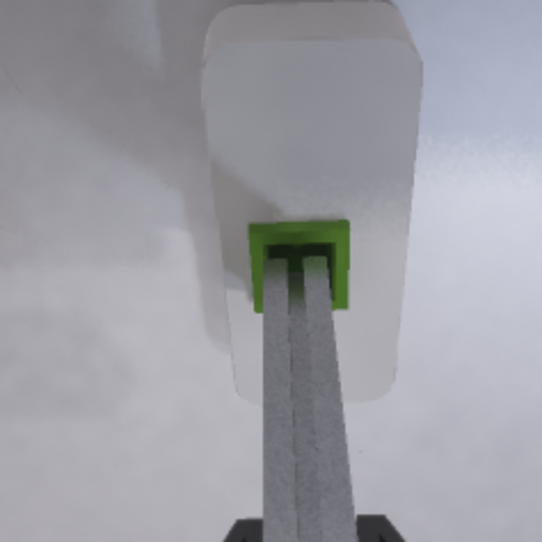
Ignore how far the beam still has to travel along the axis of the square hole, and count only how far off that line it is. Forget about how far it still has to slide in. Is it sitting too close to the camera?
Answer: No
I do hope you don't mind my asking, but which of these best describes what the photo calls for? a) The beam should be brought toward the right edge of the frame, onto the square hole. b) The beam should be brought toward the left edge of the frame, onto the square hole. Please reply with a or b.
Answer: a
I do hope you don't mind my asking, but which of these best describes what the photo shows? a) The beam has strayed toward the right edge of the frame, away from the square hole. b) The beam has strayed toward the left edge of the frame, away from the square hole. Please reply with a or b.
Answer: b
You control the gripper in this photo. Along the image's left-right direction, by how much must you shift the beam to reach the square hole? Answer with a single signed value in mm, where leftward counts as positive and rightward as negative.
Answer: -1.1 mm
